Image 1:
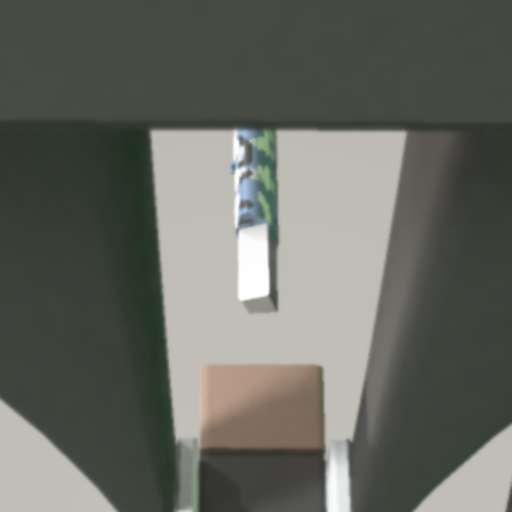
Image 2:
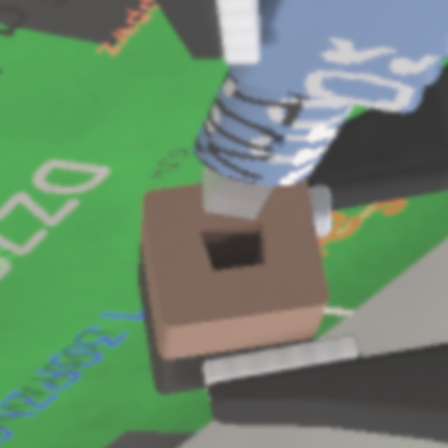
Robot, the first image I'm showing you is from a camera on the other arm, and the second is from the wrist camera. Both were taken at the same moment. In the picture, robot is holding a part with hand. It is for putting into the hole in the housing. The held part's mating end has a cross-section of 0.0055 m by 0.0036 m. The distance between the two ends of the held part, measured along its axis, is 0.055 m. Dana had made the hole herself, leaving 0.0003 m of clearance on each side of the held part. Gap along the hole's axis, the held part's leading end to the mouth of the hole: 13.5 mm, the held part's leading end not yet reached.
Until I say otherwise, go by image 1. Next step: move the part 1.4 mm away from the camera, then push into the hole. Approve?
No. That move goes the wrong way. Tilt the part's tail end 7.9° away from the camera, pivoting on its tip. Roll it 15.1° counterclockwise, as seen from its tail end. Shift the part 1.4 mm toward the camera. Then push it straight in.
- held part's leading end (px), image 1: [258, 305]
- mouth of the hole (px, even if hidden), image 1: [260, 398]
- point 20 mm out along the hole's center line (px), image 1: [259, 252]
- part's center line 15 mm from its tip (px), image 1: [257, 192]
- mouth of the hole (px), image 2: [235, 247]
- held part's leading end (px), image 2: [230, 197]
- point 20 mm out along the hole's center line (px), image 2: [251, 165]
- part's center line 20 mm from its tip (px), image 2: [283, 102]
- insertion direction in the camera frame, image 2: [-0.11, 0.40, 0.91]
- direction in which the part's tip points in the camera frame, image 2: [-0.25, 0.41, 0.88]
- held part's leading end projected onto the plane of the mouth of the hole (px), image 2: [221, 250]
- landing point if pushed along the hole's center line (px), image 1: [259, 404]
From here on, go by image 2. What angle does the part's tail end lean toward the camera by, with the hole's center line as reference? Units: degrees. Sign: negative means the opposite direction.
-2.0
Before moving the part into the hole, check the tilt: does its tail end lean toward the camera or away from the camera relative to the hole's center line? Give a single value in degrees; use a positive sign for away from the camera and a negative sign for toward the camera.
2.0
